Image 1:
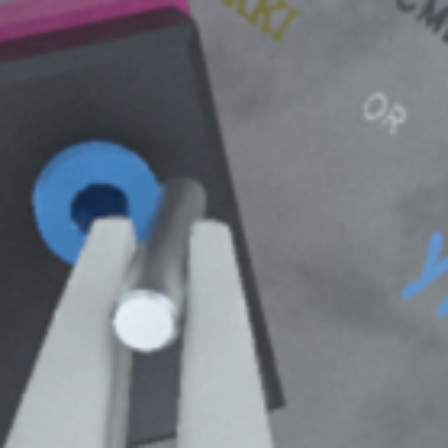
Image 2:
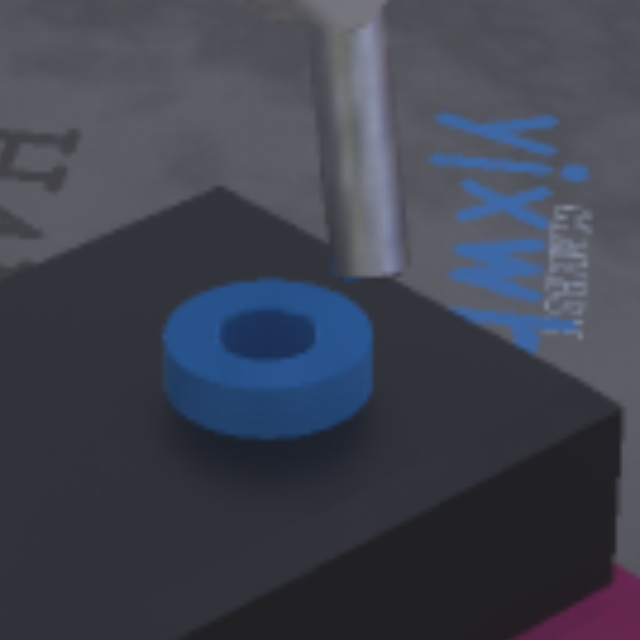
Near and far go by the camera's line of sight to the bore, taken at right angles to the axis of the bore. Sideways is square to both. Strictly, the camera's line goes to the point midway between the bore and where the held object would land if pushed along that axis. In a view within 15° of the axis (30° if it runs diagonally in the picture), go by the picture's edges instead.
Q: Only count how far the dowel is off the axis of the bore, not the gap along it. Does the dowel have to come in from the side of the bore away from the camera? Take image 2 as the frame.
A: No

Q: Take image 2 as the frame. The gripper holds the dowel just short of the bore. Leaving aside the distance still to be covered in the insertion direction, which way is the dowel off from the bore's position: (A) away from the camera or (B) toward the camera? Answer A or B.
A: B

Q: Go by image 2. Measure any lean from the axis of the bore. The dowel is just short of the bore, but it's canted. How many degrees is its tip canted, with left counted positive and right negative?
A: -5.3°

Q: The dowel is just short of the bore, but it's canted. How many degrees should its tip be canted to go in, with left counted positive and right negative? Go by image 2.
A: +5.3°

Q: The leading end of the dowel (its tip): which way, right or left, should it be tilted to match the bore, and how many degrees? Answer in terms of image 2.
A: Left, 5.3°

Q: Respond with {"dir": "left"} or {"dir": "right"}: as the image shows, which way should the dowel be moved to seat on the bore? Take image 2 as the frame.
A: {"dir": "left"}

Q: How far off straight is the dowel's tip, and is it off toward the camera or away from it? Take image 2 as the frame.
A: 14.5°, toward the camera
